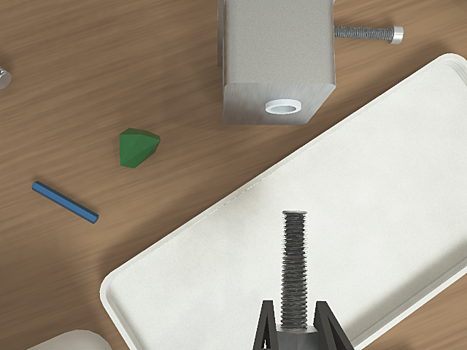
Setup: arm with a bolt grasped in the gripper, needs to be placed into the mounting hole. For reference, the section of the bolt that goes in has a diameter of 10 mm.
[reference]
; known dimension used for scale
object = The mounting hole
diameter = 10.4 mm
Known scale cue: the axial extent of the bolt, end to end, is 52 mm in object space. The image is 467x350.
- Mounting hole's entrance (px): [283, 109]
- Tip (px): [294, 211]
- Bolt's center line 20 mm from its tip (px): [294, 266]
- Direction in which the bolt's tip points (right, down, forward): [0.02, -0.99, 0.12]
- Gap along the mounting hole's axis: 40.8 mm
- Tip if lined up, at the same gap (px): [285, 212]
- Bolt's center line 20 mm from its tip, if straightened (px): [296, 266]
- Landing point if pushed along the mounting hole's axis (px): [292, 104]
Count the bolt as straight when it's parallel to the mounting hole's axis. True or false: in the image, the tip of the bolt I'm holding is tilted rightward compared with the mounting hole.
True
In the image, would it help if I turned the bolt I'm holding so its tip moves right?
No
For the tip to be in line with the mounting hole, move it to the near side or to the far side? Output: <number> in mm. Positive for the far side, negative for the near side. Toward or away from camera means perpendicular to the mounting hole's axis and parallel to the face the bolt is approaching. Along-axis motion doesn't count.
5.6
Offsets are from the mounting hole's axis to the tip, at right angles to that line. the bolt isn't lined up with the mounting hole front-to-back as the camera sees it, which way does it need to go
back, away from the camera
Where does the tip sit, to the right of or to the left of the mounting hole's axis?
Right
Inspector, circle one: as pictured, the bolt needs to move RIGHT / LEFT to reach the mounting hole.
Left
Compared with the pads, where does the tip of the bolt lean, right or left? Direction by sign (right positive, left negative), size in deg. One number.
0
